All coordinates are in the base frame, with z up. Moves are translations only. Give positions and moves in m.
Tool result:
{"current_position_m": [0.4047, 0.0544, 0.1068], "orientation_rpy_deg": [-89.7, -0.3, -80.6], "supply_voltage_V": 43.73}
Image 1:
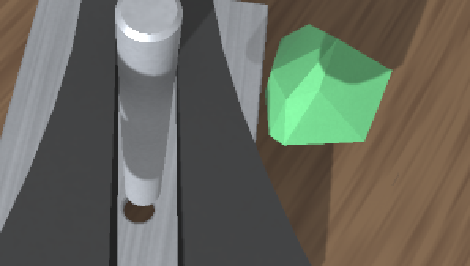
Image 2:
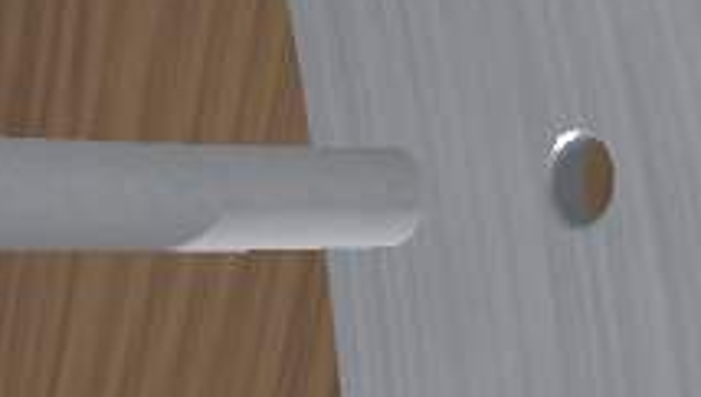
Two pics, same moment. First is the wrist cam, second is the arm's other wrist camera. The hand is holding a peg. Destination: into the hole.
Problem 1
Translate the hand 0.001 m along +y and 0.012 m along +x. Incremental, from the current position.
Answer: [0.0120, 0.0010, 0.0000]

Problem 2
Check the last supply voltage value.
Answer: 43.73 V
